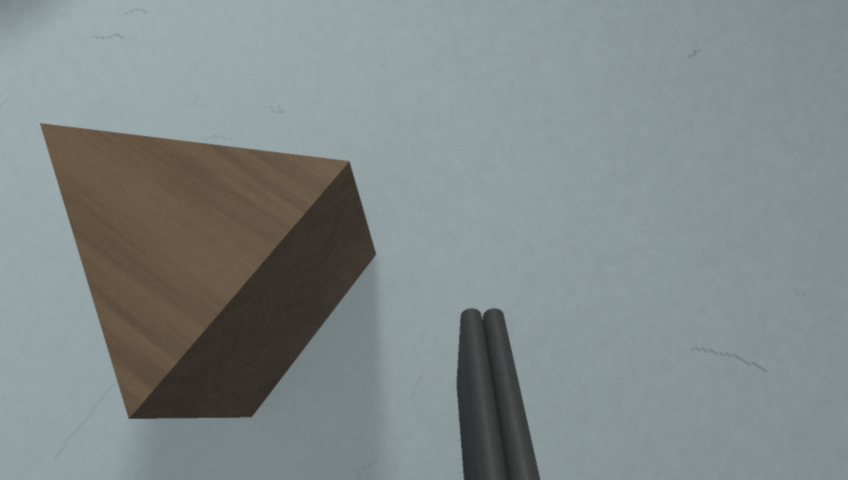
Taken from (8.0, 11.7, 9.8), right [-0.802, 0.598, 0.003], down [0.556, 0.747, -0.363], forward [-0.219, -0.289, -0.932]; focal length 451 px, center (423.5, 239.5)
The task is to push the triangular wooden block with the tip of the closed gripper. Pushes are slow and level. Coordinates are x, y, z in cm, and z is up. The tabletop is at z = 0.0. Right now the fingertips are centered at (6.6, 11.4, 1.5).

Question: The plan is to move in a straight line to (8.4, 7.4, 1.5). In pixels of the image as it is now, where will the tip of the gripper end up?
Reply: (276, 237)

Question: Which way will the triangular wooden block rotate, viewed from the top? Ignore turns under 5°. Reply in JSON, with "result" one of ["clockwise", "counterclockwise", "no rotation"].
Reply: {"result": "counterclockwise"}

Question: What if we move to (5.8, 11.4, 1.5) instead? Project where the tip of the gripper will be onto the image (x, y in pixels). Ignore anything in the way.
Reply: (510, 322)

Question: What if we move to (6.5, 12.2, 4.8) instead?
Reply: (563, 359)
